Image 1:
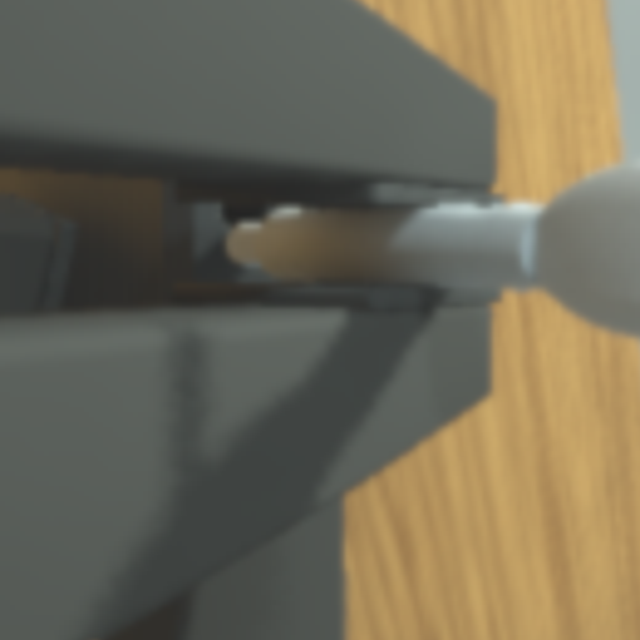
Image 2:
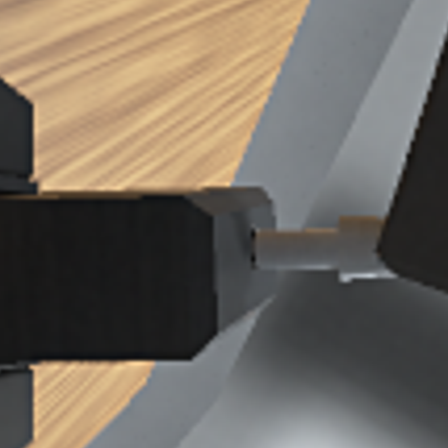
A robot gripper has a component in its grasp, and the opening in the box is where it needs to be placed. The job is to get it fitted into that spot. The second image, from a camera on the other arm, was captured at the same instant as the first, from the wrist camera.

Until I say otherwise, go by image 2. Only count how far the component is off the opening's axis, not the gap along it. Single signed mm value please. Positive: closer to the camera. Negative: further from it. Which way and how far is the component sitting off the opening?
2.9

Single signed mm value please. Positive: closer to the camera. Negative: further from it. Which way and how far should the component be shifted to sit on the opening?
-2.9

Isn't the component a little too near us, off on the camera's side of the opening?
Yes
